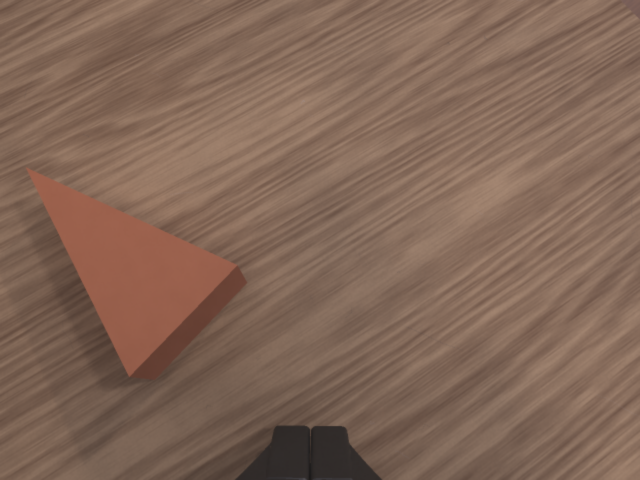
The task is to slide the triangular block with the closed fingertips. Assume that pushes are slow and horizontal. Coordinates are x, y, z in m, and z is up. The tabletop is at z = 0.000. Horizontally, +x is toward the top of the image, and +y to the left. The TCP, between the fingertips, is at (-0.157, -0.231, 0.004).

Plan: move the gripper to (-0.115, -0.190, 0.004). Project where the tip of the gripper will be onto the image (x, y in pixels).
(181, 311)

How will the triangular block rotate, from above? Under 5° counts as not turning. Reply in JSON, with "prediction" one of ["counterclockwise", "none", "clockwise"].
{"prediction": "none"}

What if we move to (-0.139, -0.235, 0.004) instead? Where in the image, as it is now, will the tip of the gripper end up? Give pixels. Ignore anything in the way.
(322, 389)
